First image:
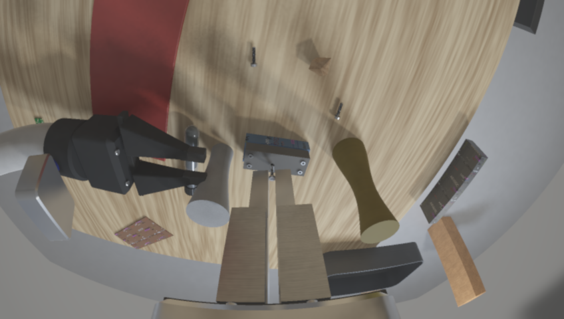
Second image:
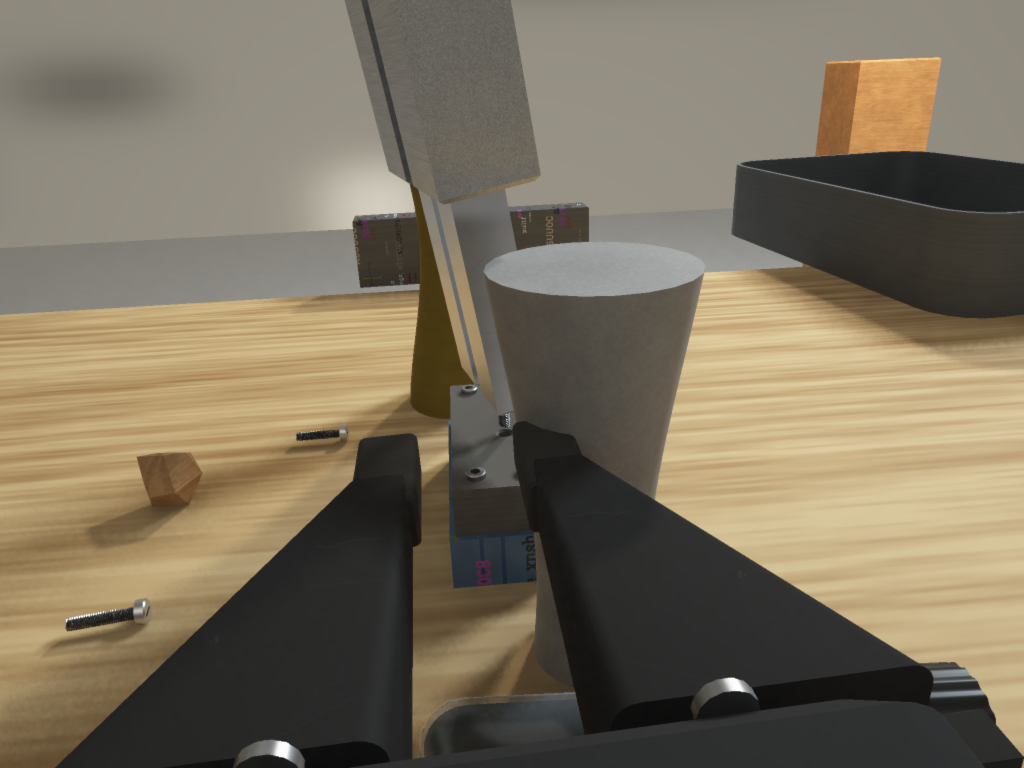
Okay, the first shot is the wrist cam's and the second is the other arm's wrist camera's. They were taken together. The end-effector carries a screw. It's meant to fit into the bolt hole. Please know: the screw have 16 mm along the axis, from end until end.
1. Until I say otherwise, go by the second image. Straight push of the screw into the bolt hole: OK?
Yes. It's lined up and straight, so guide it straight in.
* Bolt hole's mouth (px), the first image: (272, 165)
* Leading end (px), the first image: (272, 166)
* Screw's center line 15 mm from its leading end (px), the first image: (272, 177)
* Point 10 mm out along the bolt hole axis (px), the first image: (272, 172)
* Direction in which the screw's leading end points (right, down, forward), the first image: [-0.04, -0.63, 0.77]
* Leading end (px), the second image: (504, 425)
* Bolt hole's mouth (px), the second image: (504, 432)
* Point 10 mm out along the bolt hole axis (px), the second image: (502, 397)
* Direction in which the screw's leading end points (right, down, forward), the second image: [0.04, 0.92, 0.39]
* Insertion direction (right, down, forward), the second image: [0.04, 0.92, 0.39]
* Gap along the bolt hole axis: 2.1 mm
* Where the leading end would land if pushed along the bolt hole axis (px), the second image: (504, 432)
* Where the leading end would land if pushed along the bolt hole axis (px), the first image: (272, 165)
